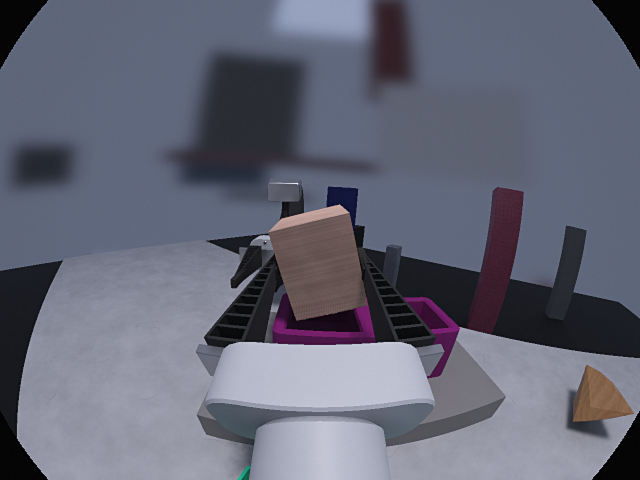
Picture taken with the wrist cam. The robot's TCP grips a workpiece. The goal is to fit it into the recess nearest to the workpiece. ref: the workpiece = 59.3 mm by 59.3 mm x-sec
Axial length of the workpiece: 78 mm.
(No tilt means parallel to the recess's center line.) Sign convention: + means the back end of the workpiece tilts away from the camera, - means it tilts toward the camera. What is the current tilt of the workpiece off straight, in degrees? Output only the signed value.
-4.8

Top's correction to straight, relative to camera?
4.8° away from the camera.

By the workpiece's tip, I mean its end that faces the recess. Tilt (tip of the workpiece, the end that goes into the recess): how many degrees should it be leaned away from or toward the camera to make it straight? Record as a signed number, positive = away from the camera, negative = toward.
-4.8°

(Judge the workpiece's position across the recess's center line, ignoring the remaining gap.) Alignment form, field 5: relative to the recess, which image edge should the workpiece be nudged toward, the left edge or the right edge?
Left edge

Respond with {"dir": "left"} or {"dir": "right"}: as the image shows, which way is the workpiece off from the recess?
{"dir": "right"}

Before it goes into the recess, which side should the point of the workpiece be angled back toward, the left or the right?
It should be angled back toward the left.
